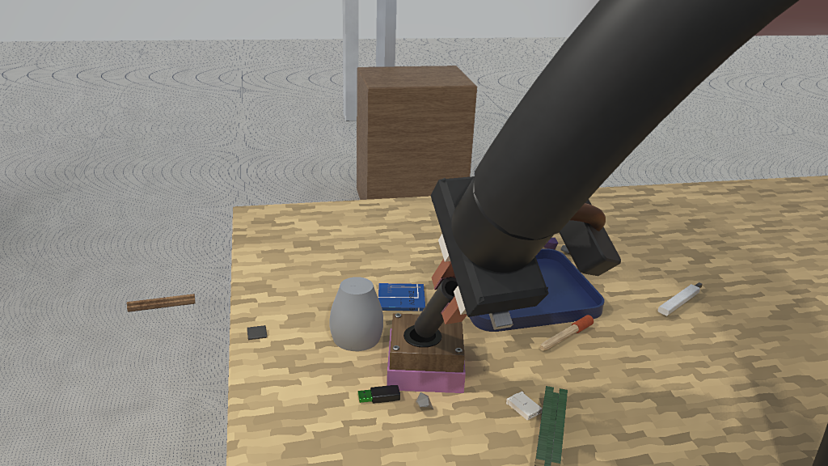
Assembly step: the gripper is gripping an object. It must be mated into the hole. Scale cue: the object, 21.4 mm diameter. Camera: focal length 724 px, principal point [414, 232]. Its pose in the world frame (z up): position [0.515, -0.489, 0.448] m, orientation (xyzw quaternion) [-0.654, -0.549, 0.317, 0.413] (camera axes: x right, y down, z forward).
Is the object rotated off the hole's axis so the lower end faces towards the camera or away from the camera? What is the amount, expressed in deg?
32 degrees away
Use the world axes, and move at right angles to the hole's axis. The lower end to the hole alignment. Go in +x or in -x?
-x
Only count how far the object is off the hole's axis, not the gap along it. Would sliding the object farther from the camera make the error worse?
No
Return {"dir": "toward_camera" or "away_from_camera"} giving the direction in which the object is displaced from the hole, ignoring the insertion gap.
{"dir": "toward_camera"}
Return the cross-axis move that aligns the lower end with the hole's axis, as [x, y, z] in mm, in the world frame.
[-4.8, -0.9, 0.0]
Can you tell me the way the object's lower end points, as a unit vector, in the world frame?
[-0.56, -0.11, -0.82]
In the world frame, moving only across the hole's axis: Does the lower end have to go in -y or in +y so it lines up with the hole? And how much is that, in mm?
0.9 mm -y
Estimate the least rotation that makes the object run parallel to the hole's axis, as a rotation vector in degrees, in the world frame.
[7, -34, 0]
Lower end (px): [425, 327]
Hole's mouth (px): [422, 334]
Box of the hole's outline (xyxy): [409, 327, 435, 342]
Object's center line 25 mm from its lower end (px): [432, 316]
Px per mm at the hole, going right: 1.0
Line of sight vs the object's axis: 27 degrees
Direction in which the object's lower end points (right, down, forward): [-0.25, 0.48, 0.84]
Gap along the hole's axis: 12.3 mm
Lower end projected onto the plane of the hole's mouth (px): [424, 337]
